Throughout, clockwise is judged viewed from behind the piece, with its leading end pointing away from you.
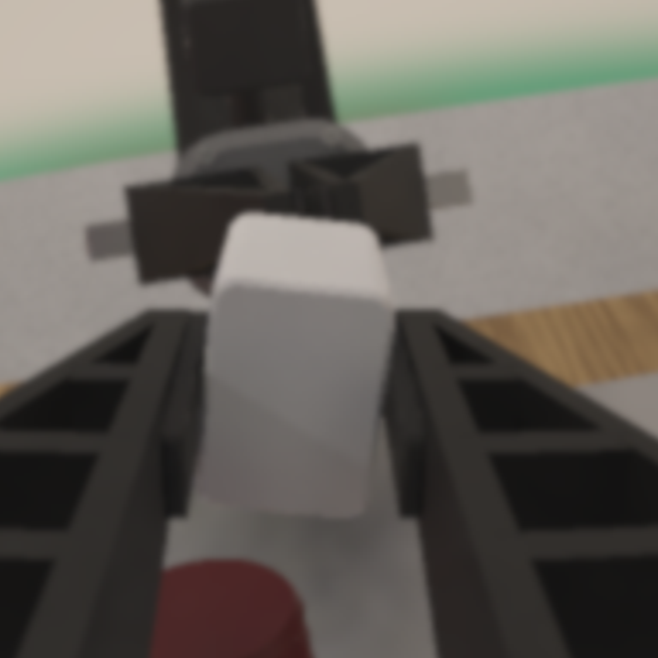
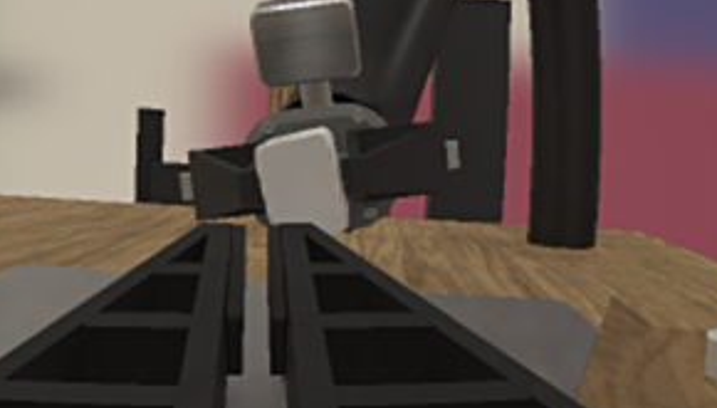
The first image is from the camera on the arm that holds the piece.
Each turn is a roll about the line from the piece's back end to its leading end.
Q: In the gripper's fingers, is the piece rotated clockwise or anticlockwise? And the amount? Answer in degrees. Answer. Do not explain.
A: clockwise, 5.9 deg

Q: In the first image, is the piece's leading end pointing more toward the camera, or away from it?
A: away
